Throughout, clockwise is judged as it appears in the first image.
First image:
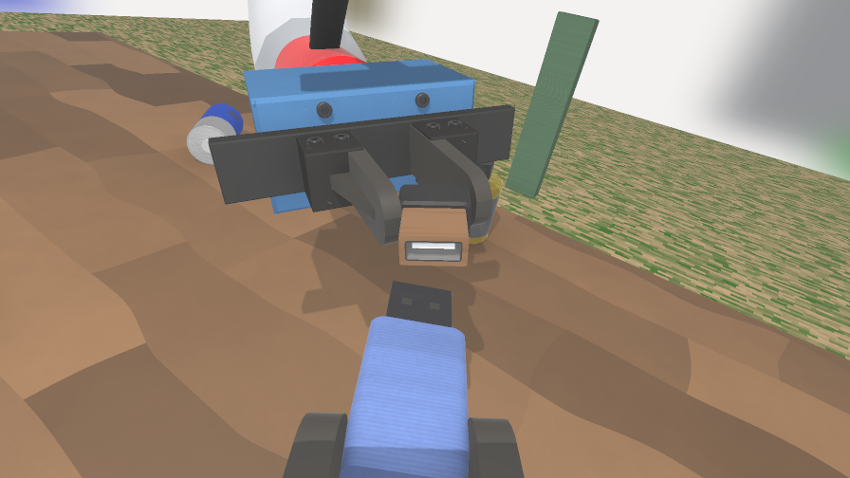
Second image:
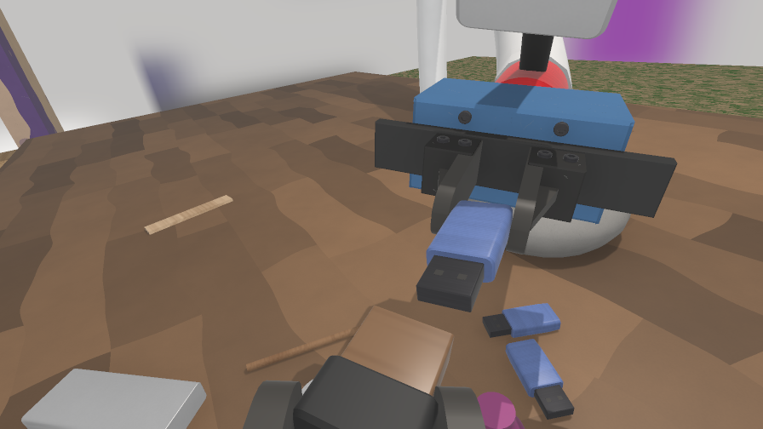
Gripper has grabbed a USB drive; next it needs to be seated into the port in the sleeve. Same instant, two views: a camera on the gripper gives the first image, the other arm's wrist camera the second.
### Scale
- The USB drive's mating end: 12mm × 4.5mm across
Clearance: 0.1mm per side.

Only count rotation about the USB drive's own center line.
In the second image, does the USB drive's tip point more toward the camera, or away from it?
Toward

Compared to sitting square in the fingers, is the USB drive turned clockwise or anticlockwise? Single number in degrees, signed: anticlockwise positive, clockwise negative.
-8

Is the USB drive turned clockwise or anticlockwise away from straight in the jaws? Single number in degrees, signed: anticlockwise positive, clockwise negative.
-8
